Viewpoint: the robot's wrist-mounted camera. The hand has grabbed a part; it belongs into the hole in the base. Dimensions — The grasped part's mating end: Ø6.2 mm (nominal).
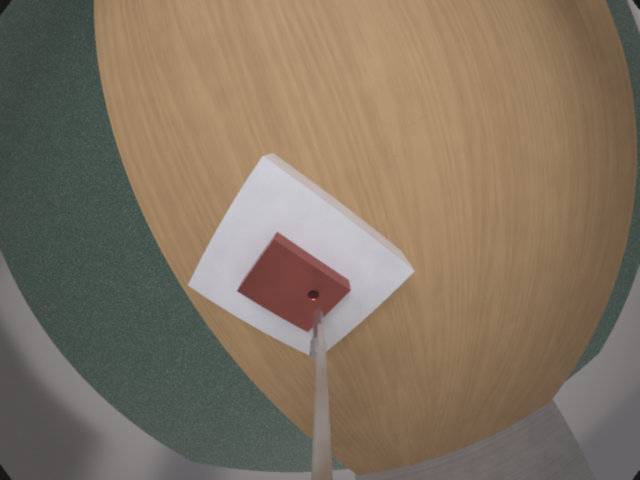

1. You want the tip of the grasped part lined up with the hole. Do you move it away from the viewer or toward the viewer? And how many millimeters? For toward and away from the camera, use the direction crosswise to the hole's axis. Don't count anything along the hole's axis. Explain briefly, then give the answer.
Leading end at [317, 309], hole at [313, 295]
Gap along the axis ≈ 12.2 mm
Pushed straight in, it lands at [318, 299]
Its miss has a component of 4.2 px away from the viewer
Scale that way ≈ 1.06 px/mm
Offset = 4.2 / 1.06 = 4.0 mm
Final answer: toward, 4.0 mm
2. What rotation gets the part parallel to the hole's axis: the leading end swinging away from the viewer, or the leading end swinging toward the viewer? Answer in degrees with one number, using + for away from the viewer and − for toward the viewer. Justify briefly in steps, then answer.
If it were straight, the part would be seen about 40° from end-on
It's seen about 39° from end-on
Its back end leans 40 - 39 = 1° toward the viewer, so its leading end points away from the viewer
Final answer: -1
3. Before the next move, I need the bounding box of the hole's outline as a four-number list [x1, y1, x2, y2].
[307, 290, 318, 299]
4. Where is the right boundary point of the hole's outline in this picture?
[318, 295]
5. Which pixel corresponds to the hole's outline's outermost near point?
[313, 290]
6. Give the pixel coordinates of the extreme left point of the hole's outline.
[307, 294]
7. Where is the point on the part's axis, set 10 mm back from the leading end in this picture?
[317, 318]
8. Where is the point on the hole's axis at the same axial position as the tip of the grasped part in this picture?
[312, 305]
